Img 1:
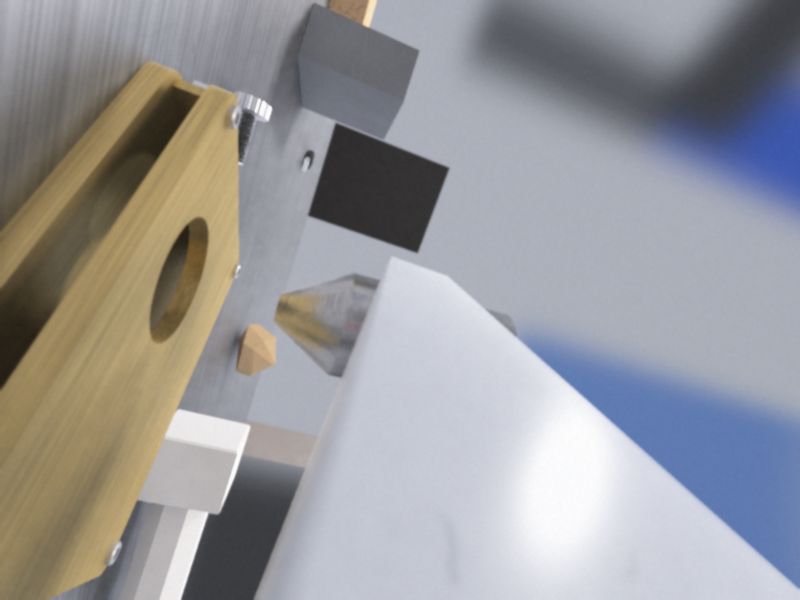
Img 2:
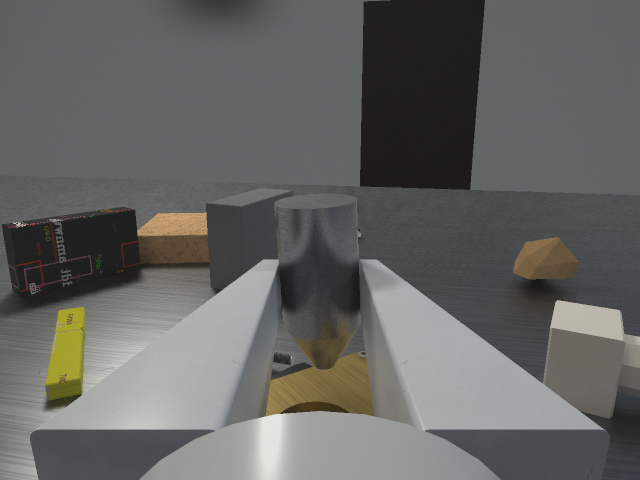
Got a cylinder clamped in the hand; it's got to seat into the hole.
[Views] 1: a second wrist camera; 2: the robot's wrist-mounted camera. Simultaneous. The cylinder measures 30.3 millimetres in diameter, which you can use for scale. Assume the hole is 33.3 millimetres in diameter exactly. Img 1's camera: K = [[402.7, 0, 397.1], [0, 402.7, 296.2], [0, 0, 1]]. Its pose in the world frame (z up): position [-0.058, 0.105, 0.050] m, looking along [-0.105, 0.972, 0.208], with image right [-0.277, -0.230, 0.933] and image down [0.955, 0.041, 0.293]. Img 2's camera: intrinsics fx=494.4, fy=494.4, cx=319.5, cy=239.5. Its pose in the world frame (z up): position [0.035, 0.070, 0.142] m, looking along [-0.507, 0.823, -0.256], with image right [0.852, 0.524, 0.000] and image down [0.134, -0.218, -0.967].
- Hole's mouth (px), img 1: (182, 280)
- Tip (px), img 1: (278, 307)
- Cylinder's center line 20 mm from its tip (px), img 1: (346, 324)
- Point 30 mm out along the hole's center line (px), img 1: (299, 313)
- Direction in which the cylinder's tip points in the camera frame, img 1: [-0.95, -0.25, -0.18]
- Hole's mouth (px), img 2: (315, 425)
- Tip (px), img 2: (324, 364)
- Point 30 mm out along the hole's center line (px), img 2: (314, 357)
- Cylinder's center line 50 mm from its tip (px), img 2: (317, 244)
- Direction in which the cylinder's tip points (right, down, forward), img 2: [0.05, 0.97, 0.26]
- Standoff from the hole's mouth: 23.9 mm
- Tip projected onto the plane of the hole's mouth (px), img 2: (324, 416)
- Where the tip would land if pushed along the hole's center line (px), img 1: (190, 282)
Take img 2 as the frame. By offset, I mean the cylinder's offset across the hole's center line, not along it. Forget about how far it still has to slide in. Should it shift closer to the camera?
Yes
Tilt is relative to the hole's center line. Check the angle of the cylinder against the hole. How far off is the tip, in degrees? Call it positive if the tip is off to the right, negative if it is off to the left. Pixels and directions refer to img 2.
+3°
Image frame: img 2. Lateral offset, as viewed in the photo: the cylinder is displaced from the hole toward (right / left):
Right
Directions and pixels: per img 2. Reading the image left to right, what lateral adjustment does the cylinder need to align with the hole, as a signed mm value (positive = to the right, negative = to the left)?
-3.8 mm
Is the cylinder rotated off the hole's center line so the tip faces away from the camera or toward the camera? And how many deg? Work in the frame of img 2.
0°
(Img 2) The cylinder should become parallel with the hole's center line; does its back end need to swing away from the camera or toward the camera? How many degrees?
0°
